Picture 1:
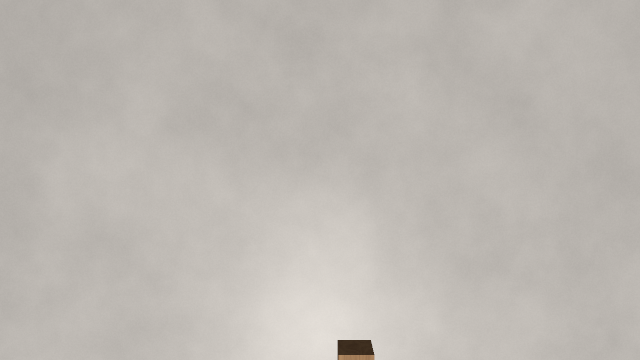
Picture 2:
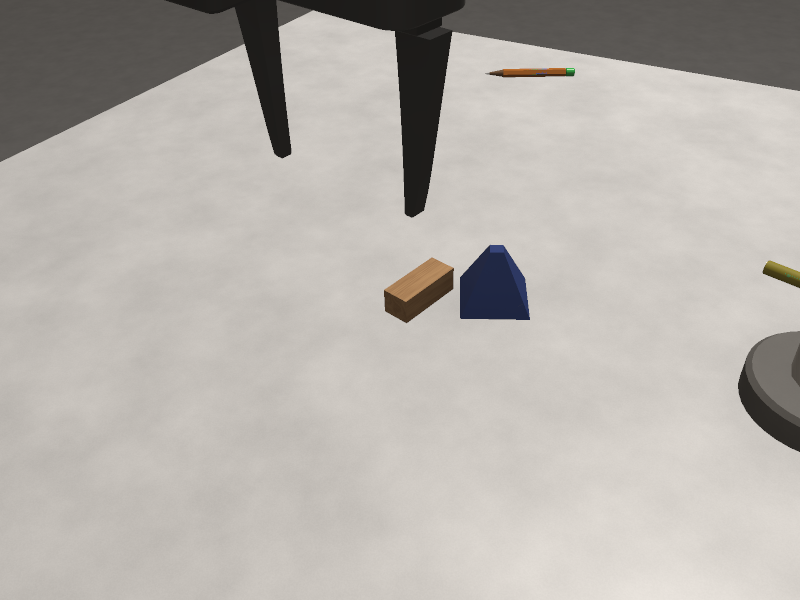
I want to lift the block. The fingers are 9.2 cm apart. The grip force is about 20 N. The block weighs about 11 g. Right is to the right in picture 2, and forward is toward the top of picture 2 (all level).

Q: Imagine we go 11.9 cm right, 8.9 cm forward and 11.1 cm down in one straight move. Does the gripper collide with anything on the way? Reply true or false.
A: false
